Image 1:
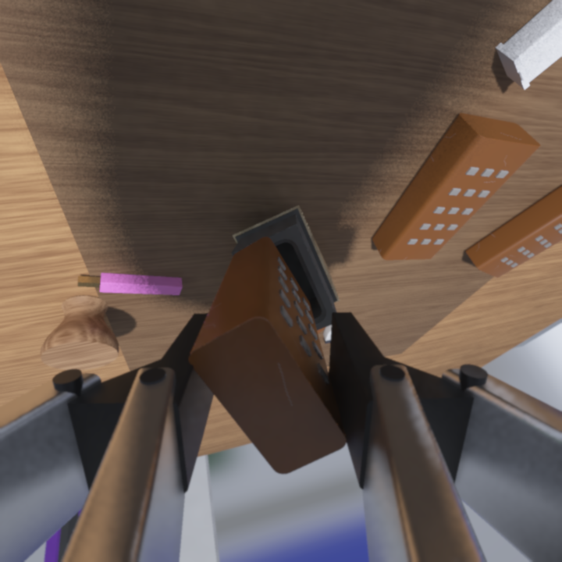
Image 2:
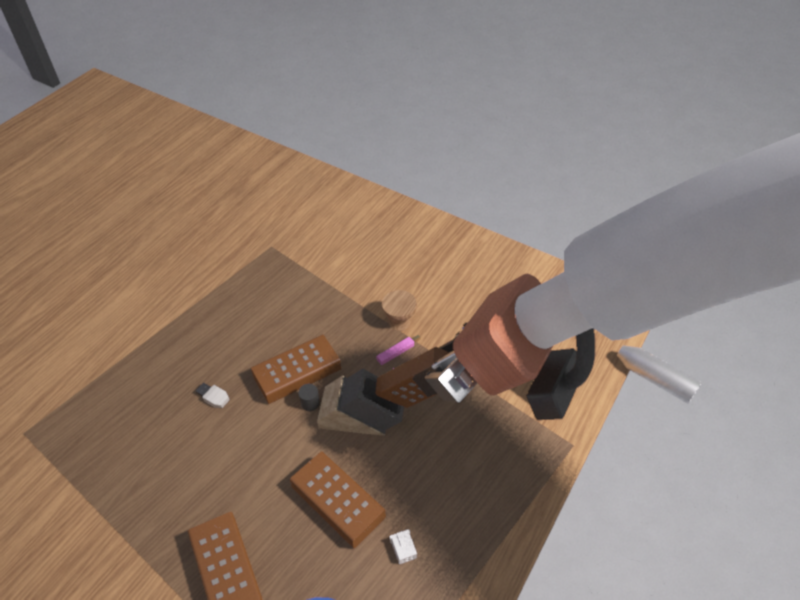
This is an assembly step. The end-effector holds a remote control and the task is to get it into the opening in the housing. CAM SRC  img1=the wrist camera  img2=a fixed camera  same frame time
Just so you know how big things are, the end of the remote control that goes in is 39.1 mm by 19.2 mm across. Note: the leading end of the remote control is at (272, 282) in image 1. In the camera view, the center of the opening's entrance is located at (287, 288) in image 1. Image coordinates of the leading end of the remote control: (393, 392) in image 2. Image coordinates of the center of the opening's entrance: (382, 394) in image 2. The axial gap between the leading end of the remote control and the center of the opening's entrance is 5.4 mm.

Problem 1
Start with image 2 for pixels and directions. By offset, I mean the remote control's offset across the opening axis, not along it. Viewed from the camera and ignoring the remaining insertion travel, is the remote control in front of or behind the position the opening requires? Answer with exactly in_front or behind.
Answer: behind
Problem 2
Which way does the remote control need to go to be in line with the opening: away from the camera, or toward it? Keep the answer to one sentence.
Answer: It needs to go toward the camera.
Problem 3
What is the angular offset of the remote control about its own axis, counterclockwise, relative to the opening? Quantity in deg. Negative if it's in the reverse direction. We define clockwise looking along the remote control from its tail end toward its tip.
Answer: 6
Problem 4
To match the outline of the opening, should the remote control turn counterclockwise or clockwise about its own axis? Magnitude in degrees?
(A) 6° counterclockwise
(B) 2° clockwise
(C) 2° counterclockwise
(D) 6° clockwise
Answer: D
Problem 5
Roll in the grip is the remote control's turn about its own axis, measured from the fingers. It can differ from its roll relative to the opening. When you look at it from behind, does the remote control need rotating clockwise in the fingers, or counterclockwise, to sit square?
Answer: clockwise
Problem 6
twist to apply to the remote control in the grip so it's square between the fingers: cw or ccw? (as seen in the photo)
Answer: cw
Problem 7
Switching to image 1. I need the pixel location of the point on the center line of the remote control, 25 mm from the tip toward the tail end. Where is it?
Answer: (272, 304)
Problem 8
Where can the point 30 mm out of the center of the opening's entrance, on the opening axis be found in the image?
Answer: (286, 317)
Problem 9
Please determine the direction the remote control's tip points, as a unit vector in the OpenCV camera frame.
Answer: [-0.02, -0.32, 0.95]
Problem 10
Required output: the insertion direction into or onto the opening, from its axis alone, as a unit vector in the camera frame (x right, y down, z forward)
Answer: [0.03, -0.35, 0.94]
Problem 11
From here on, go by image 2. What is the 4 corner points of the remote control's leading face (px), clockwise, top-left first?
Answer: (377, 375), (410, 390), (408, 408), (375, 394)
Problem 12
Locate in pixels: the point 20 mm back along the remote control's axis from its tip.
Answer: (406, 385)
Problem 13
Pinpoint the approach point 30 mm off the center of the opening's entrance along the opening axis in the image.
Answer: (403, 382)
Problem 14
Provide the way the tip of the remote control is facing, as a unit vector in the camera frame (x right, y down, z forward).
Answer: [-0.62, 0.39, 0.68]
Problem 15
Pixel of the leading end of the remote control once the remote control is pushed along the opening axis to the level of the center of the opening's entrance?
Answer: (389, 394)
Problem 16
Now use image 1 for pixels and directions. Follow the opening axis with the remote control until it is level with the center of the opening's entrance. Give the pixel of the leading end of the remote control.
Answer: (272, 278)
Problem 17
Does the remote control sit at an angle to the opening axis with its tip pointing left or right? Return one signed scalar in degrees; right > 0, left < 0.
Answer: -3
